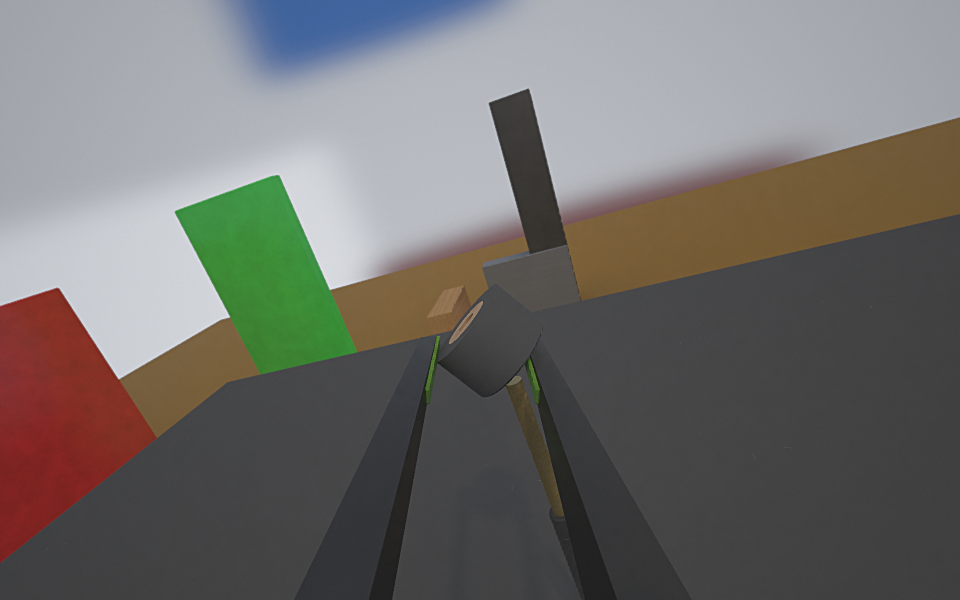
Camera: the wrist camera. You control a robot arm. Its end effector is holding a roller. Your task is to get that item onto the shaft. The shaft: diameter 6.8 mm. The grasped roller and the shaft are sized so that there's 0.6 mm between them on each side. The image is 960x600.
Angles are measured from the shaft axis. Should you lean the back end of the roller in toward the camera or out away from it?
toward

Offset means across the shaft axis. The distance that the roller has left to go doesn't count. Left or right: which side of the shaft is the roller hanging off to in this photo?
right

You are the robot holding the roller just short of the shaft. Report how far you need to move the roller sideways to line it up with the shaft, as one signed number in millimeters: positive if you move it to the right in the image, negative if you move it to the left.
-2.4 mm

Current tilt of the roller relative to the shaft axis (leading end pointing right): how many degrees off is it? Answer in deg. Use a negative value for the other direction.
30.7

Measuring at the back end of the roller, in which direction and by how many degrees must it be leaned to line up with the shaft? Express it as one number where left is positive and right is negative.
-30.7°

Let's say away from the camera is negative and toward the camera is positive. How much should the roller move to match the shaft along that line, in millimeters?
-6.0 mm

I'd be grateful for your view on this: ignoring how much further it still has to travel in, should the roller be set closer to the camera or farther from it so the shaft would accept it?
farther

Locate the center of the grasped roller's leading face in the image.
(511, 358)

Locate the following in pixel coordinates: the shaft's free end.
(512, 380)

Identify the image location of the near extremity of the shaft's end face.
(514, 384)

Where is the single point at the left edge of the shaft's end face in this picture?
(504, 383)

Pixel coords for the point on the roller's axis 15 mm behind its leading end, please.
(479, 333)

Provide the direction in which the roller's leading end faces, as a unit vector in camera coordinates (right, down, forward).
[0.78, 0.62, 0.13]

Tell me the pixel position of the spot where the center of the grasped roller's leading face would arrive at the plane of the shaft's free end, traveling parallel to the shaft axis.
(521, 385)
